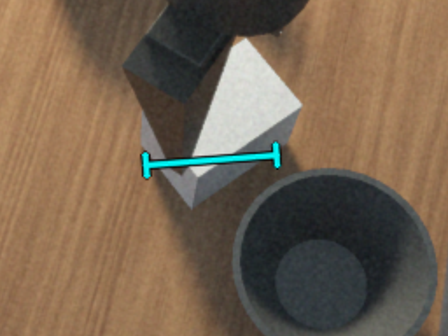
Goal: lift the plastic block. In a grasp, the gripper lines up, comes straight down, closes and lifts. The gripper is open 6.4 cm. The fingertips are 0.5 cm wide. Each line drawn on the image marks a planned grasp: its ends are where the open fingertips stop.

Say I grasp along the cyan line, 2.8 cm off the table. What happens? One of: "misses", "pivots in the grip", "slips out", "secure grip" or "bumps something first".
slips out
